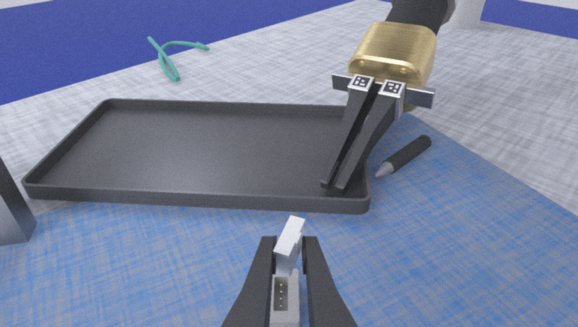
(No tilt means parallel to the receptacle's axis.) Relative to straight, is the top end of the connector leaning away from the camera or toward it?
It leans 6 degrees toward the camera.

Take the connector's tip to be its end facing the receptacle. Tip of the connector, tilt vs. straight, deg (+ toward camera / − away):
-6°

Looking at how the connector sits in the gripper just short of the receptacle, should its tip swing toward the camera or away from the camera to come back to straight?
Its tip should swing 6° toward the camera.

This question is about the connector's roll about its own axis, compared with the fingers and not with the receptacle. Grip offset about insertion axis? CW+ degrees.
+21°

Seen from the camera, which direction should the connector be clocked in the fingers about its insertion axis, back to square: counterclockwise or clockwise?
counterclockwise

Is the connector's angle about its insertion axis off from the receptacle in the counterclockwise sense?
No.

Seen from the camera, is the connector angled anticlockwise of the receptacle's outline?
No

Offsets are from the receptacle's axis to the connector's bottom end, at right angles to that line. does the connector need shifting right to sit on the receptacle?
no

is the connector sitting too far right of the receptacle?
yes

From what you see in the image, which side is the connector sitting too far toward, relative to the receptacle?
The right
